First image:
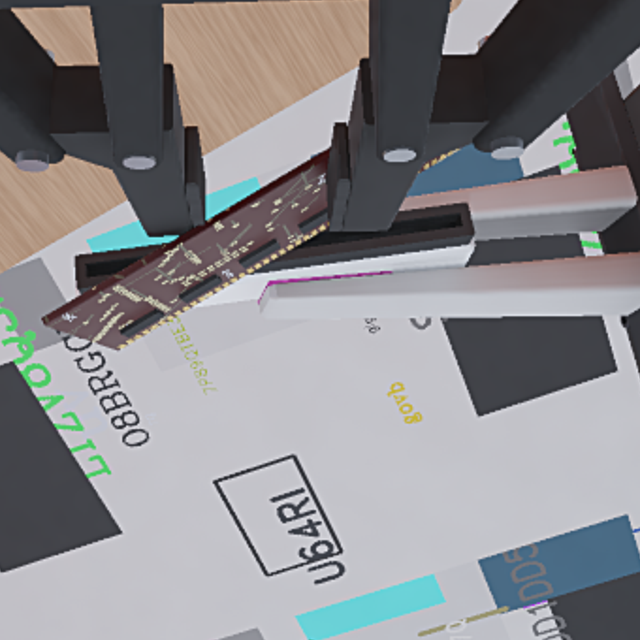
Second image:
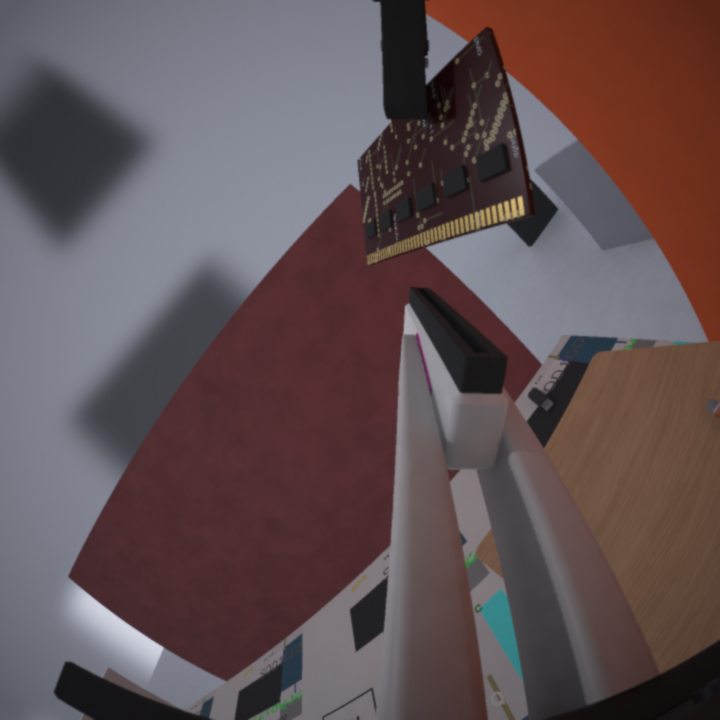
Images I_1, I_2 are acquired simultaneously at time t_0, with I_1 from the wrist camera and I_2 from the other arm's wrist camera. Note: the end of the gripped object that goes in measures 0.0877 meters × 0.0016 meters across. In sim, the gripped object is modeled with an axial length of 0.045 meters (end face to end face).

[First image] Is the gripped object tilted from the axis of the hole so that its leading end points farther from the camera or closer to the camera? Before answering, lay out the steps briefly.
Leading end at (290, 245)
30 mm back along its center line: (270, 214)
If it were straight, that would be at (293, 192)
The difference has a component of 21.6 px closer to the camera
At about 4.88 px/mm, that's 21.6 / 4.88 = 4.4 mm
Its rear end leans asin(4.4 / 30) = 8° that way, so its leading end points farther from the camera
So: Farther
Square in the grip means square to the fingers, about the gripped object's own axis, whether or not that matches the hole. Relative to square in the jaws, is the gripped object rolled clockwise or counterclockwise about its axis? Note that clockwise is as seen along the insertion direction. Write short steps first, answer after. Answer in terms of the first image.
Across its leading end, its midline runs from (125, 343) to (455, 147)
Square in the fingers, that would run from (105, 256) to (486, 234)
So it's rolled about 28° counterclockwise
So: Counterclockwise
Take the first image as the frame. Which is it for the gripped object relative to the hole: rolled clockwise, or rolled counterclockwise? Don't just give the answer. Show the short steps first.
Across its leading end, its midline runs from (125, 343) to (455, 147)
Matched to the hole, that would run from (106, 279) to (482, 210)
So it's rolled about 21° counterclockwise
So: Counterclockwise
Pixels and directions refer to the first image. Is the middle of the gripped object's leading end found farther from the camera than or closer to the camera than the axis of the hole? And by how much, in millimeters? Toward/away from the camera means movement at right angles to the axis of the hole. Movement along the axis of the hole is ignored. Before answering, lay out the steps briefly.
The first image: leading end at (290, 245), hole at (274, 244)
The second image: leading end at (421, 248), hole at (439, 307)
Let g be the gap along the axis, d the offset away from the first image's camera, and s the offset to the right in the first image
s ≈ 3.5 mm
In the first image it looks -0.1 mm out along the axis: 0.34 g + 0.94 d - 0.02 s = -0.1
In the second image it looks 16.6 mm out along the axis: 0.99 g - 0.17 s = 16.6
Solving: g = 17.4 mm, d = -6.3 mm
So: Closer, 6.3 mm
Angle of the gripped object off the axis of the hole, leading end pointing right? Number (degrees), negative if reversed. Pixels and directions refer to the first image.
8
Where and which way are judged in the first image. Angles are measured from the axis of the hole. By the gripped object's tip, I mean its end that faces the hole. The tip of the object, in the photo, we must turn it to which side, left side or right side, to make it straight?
left
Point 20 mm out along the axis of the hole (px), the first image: (275, 213)
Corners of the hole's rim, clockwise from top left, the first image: (86, 263), (458, 212), (461, 226), (87, 277)
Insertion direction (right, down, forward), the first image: [0.03, 0.41, 0.91]
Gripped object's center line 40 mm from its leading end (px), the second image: (406, 123)
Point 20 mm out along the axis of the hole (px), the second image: (444, 241)
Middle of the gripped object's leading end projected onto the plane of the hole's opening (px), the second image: (418, 307)
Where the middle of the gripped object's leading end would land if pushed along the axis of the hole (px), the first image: (288, 271)
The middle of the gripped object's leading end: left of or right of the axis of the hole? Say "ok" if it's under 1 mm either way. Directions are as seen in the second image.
Left
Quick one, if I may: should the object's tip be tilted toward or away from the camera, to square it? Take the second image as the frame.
Away
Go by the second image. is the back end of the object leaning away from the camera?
yes
